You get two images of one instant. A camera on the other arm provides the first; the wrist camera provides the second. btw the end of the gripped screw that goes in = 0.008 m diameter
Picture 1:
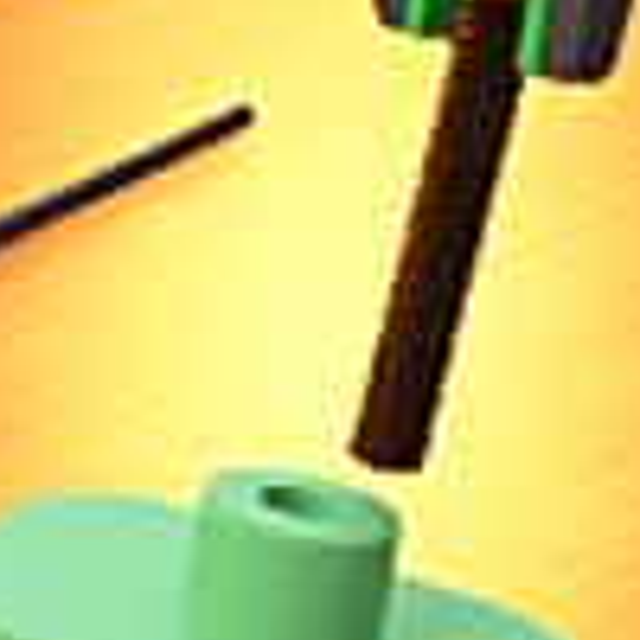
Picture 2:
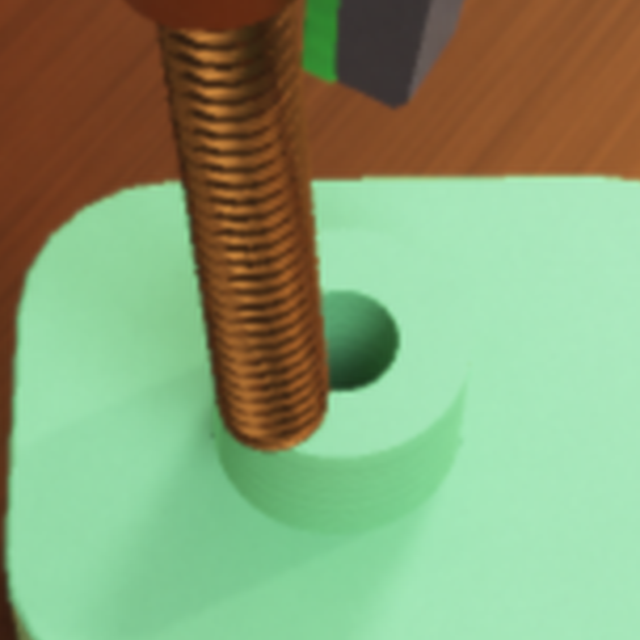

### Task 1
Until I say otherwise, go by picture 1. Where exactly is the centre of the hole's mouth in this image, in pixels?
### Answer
x=303, y=503
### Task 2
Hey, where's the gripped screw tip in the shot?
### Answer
x=384, y=461
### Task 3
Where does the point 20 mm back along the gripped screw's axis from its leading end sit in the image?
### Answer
x=437, y=260
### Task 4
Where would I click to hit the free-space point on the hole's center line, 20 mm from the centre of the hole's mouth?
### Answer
x=343, y=294
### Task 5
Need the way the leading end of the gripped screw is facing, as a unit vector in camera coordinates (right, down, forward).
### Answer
[-0.21, 0.94, 0.27]
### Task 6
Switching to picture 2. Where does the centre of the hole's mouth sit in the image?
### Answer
x=340, y=341
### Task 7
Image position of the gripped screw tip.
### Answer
x=274, y=406
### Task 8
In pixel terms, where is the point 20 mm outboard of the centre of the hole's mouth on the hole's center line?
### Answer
x=349, y=175
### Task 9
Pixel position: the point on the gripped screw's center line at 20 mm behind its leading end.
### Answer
x=253, y=234
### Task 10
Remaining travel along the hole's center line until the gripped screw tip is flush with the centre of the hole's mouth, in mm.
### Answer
3.6 mm
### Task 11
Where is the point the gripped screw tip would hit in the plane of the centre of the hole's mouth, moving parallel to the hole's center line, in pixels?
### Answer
x=273, y=432
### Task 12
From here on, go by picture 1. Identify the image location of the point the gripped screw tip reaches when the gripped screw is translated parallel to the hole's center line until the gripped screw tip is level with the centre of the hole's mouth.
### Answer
x=377, y=498
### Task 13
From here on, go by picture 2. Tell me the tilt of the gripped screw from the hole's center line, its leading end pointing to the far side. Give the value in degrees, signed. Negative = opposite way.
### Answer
-2
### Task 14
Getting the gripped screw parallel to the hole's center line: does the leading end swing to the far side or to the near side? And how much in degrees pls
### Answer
2° to the far side
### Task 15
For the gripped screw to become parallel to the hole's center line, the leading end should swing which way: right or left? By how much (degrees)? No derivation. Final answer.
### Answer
4° left
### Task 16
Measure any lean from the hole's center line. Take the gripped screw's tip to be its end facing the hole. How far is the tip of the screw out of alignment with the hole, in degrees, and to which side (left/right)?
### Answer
4 degrees, right
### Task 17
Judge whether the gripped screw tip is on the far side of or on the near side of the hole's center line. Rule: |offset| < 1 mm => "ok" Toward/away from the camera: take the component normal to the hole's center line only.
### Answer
near side
